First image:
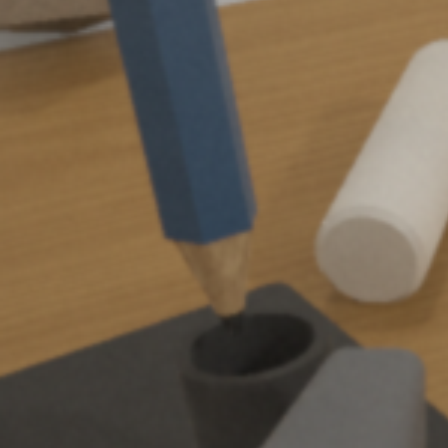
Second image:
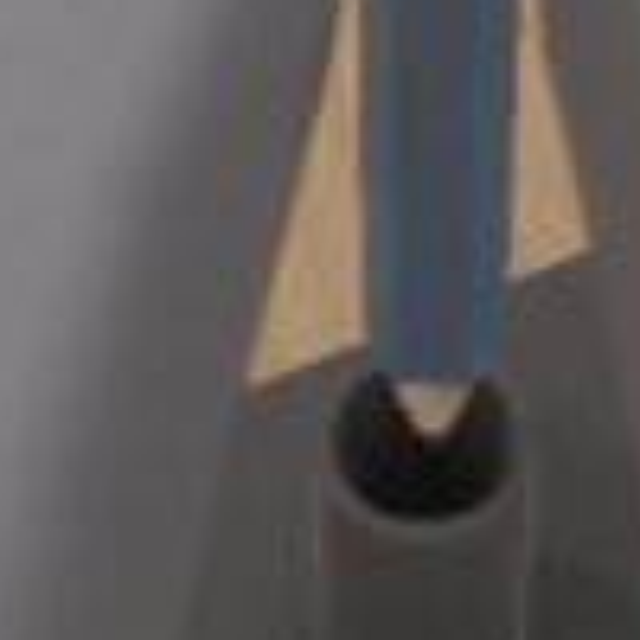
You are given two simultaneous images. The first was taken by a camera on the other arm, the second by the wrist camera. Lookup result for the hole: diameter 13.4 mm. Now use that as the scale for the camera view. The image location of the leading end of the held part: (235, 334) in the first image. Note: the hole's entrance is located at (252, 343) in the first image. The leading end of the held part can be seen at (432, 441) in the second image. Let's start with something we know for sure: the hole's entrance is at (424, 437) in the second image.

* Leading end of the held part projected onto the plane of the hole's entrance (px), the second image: (432, 454)
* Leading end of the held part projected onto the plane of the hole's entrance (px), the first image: (238, 348)
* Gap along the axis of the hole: 1.7 mm
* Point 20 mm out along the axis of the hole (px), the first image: (214, 167)
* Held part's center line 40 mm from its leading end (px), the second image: (438, 53)

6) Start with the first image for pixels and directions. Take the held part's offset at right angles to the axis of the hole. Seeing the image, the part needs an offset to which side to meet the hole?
The right

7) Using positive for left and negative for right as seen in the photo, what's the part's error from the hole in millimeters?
+1.5 mm
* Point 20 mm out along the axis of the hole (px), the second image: (425, 261)
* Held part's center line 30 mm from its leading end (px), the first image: (175, 56)
